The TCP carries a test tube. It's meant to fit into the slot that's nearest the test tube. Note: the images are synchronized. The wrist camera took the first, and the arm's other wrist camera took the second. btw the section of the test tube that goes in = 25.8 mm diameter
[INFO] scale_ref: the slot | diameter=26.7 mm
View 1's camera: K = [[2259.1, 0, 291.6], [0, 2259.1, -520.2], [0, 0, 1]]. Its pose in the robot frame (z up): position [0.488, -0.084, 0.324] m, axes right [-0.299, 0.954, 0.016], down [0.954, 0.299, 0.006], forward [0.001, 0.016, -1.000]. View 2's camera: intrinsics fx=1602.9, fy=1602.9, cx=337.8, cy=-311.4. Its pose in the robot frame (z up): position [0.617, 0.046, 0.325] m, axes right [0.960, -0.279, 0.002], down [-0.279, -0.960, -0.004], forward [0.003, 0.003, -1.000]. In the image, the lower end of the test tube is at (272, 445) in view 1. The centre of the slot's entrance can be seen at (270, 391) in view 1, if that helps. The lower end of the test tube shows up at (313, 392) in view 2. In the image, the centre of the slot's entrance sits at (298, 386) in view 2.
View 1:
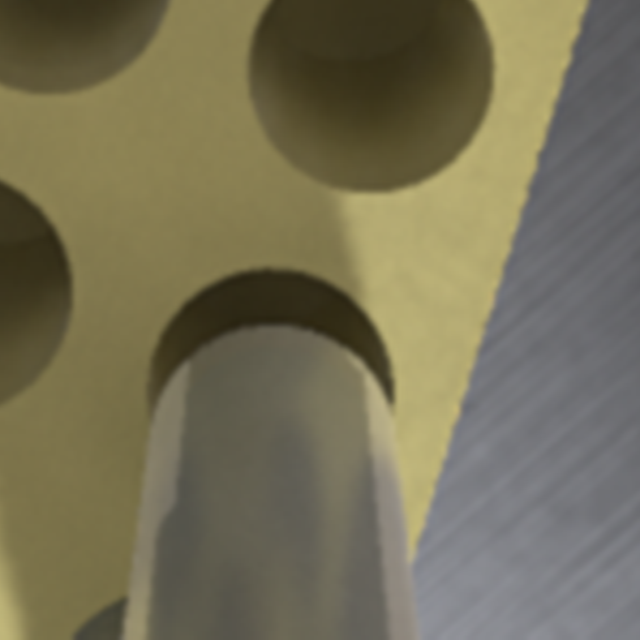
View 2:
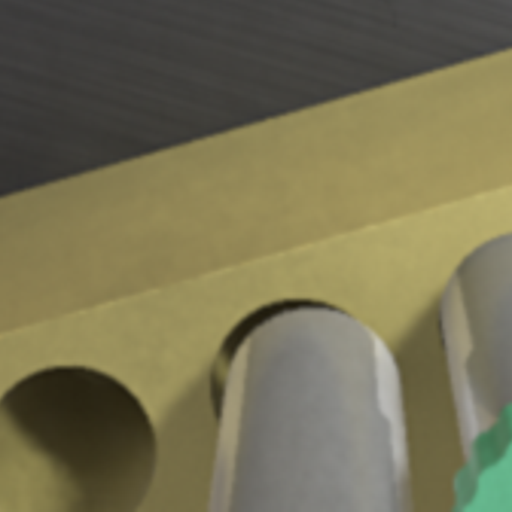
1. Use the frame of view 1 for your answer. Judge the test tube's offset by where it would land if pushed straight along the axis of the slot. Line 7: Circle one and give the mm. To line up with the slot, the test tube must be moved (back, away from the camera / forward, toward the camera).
Forward, toward the camera, 3.0 mm
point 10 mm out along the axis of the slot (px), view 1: (271, 430)
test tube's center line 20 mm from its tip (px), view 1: (272, 535)
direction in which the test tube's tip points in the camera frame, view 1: [-0.01, 0.00, 1.00]
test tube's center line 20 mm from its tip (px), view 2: (311, 458)
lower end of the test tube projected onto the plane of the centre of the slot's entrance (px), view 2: (313, 374)
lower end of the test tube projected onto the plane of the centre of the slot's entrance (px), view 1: (272, 418)

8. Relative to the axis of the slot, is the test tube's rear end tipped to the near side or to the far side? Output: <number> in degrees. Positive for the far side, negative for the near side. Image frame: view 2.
0

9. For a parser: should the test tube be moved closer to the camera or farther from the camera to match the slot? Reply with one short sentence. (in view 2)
It should be moved farther from the camera.

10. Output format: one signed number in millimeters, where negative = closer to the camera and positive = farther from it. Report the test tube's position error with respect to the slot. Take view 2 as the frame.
-1.9
